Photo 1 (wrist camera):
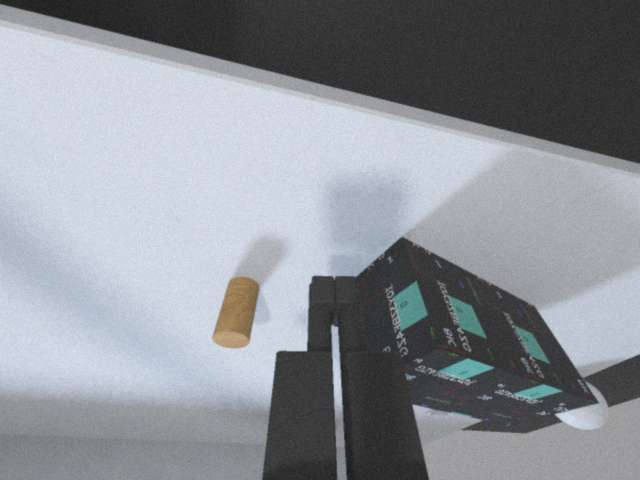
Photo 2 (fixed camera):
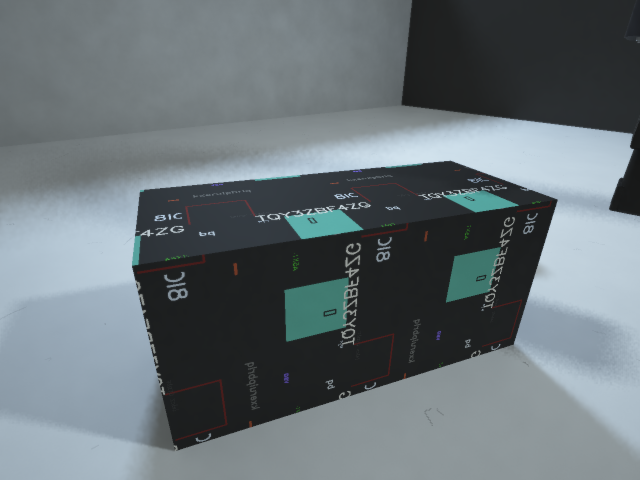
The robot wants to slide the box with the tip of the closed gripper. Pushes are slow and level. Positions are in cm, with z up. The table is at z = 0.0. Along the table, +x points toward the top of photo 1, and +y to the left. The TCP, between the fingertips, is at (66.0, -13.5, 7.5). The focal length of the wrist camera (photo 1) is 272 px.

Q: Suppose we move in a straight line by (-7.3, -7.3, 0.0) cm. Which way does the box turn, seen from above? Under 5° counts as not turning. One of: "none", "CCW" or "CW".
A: none

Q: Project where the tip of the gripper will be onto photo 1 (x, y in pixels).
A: (436, 352)

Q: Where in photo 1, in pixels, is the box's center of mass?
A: (460, 340)

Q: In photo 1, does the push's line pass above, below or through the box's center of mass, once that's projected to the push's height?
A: Through it

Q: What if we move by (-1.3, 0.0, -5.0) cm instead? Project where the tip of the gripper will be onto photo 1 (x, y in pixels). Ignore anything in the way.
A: (329, 238)

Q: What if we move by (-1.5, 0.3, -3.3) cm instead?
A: (325, 259)

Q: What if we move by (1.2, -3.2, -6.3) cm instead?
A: (380, 197)
